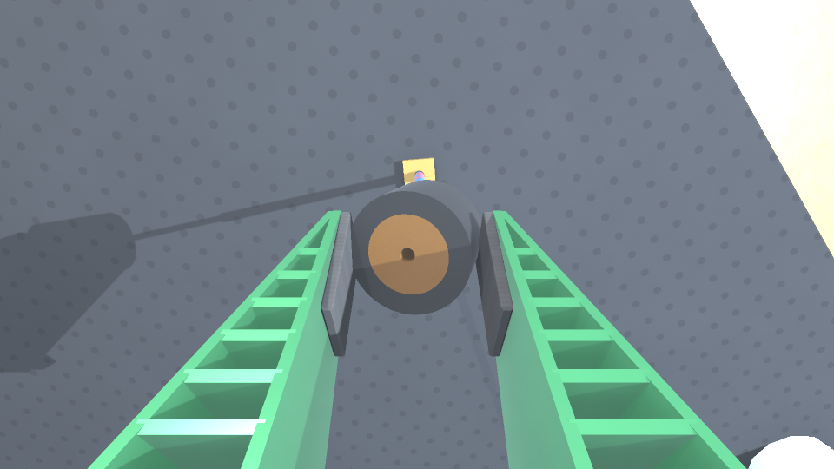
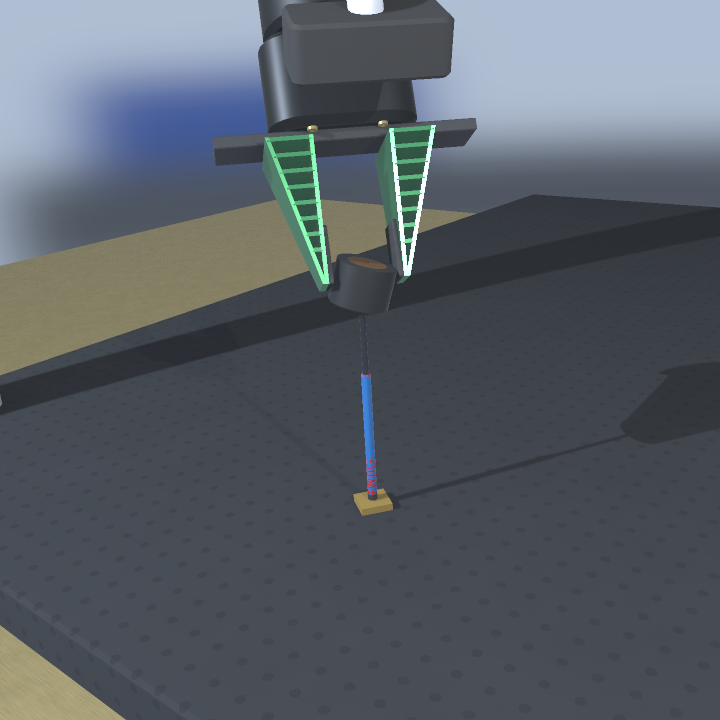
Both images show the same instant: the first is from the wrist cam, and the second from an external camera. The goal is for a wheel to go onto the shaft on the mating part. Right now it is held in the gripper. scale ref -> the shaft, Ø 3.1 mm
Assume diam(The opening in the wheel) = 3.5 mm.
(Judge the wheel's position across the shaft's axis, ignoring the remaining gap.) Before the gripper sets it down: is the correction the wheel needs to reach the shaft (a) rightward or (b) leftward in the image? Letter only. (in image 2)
a
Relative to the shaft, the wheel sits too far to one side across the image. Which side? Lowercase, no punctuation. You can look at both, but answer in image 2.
left
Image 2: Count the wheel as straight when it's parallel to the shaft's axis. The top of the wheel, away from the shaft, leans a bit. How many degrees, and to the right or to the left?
16° to the right
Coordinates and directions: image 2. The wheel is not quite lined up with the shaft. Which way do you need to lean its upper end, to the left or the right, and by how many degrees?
To the left, 16°
